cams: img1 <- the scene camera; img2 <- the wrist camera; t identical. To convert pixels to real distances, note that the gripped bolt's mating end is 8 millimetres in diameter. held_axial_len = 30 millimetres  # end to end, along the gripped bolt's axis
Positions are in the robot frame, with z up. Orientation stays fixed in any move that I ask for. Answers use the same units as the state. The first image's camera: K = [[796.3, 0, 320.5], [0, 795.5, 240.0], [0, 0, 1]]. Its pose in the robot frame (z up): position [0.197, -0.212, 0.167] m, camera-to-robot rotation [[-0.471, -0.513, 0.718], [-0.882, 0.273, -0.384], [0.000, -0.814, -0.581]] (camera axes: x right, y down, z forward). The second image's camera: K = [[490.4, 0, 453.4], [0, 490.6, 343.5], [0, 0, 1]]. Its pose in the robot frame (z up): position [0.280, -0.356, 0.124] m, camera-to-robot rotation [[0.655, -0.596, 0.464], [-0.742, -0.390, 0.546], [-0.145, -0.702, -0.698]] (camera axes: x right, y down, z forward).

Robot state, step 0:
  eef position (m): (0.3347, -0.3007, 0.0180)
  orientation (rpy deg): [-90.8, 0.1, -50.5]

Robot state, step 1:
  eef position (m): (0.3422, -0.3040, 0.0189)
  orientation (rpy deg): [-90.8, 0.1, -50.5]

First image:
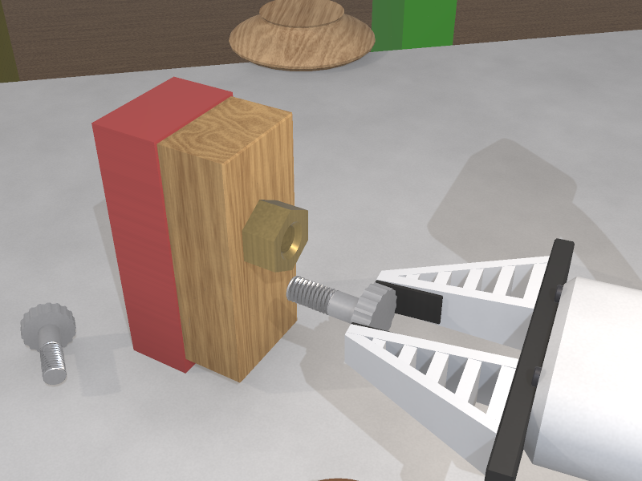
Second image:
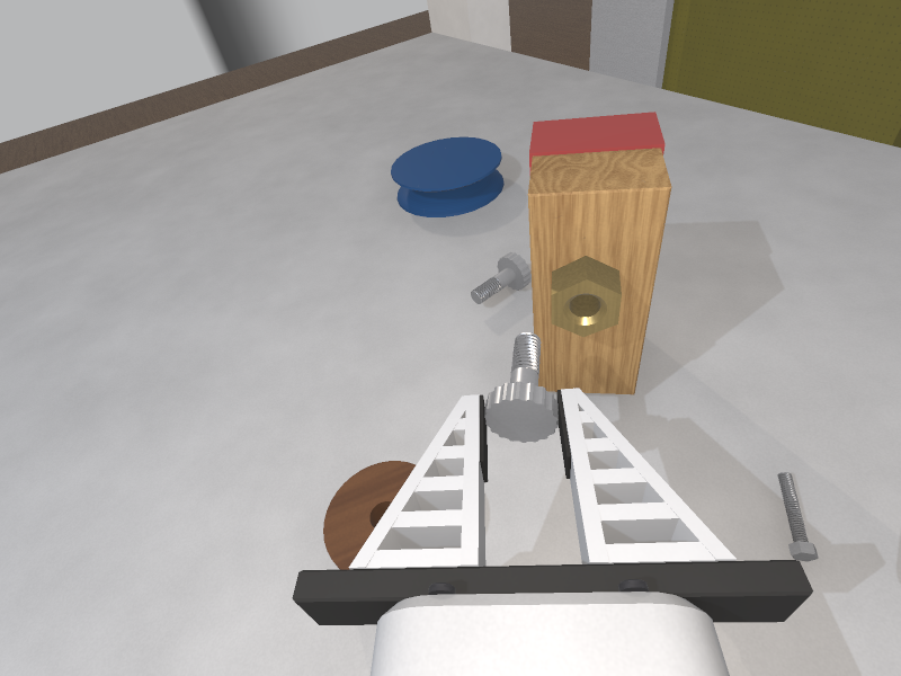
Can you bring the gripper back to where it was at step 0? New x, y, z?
(0.3347, -0.3007, 0.0180)

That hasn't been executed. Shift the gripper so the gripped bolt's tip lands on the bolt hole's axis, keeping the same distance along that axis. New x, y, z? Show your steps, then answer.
Now at (0.3422, -0.3040, 0.0189)
Move by (0.0087, -0.0141, 0.0030)
x: 0.3422 + 0.0087 = 0.3509
y: -0.3040 - 0.0141 = -0.3181
z: 0.0189 + 0.0030 = 0.0219
=> (0.3509, -0.3181, 0.0219)
